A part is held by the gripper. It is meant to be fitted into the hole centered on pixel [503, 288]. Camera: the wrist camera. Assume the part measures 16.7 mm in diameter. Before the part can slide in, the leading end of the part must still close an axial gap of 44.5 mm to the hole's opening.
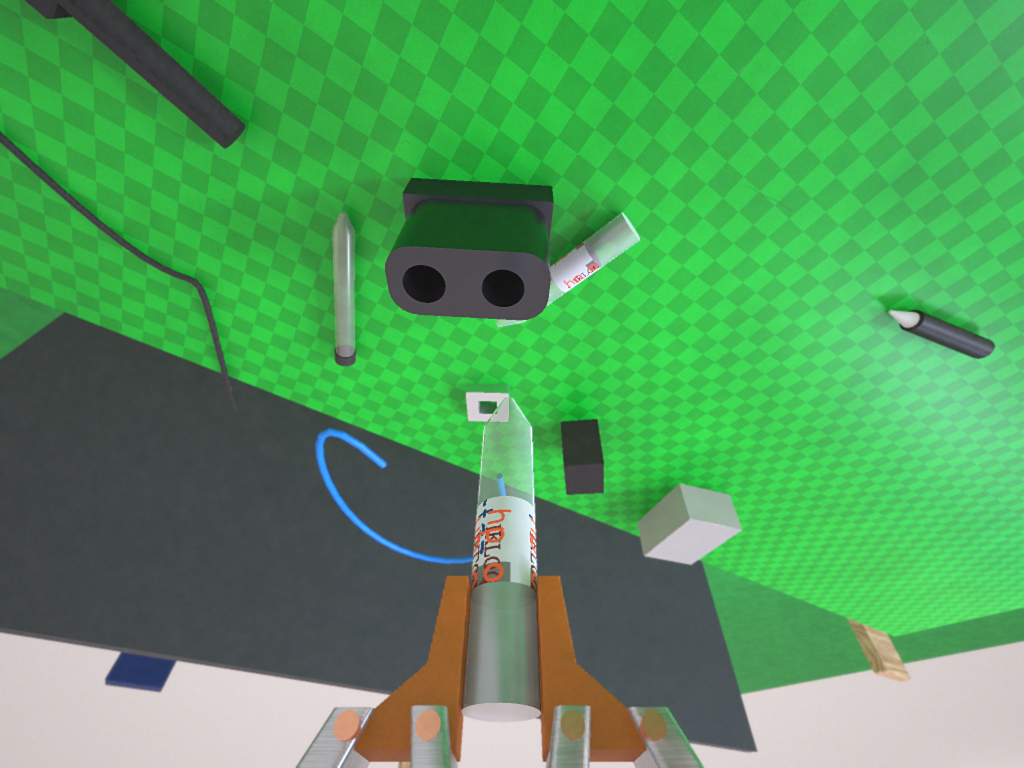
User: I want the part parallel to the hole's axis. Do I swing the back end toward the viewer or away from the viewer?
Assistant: Away

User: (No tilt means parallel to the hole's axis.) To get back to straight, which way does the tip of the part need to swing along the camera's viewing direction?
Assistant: Toward the camera

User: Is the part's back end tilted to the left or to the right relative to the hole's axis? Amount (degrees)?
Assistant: Right, 1°

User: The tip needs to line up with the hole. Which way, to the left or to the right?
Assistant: Left

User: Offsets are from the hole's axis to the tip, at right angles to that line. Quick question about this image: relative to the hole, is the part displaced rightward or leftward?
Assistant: It's displaced rightward.

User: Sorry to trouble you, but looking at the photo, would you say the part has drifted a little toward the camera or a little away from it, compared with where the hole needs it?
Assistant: away

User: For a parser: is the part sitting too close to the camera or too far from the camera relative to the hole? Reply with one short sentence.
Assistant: It is too far from the camera.
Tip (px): (508, 400)
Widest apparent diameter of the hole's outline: 43 px
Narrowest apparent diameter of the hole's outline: 37 px
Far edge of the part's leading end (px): (508, 404)
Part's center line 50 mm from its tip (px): (505, 521)
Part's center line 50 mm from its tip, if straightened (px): (502, 525)
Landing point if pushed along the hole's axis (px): (512, 329)
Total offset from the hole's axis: 21 mm
